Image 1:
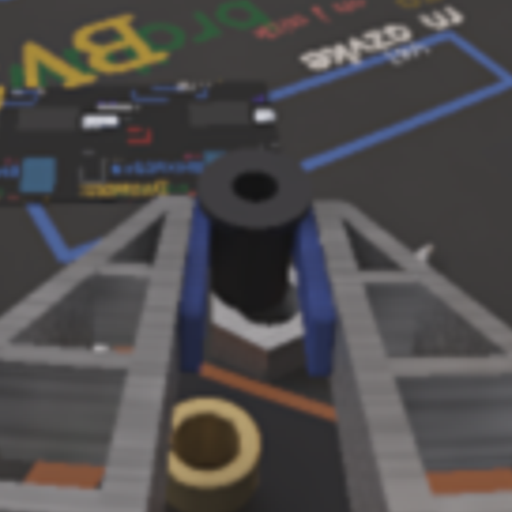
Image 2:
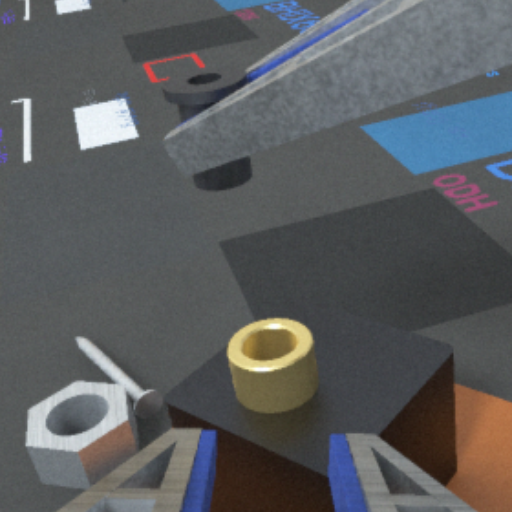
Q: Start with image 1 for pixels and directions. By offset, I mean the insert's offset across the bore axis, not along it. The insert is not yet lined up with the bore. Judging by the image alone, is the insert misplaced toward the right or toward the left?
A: Toward the right
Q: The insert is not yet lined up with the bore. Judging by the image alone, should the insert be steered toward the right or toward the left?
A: Toward the left
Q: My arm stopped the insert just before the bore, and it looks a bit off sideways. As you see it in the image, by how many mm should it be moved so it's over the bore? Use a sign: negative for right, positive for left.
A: +6.0 mm
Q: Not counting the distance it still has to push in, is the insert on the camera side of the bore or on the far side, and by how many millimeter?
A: On the far side, 5.7 mm.
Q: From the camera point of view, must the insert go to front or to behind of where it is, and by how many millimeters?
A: To front, 5.7 mm
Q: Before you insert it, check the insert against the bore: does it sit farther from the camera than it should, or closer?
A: Farther
